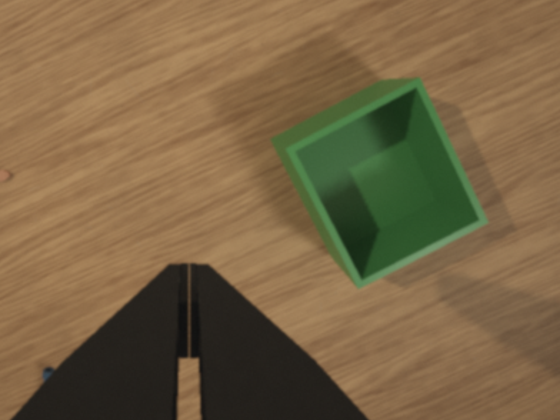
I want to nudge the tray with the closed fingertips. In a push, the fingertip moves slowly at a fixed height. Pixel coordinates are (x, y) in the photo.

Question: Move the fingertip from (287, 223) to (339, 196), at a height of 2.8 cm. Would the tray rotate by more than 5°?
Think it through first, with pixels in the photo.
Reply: In the photo, it goes mostly right.
The center of mass is at (367, 176). Projected to the push's height, it's at (373, 178).
The push's line passes through the center of mass.
Pushing right, through the center of mass, slides it with almost no turn.
Answer: No
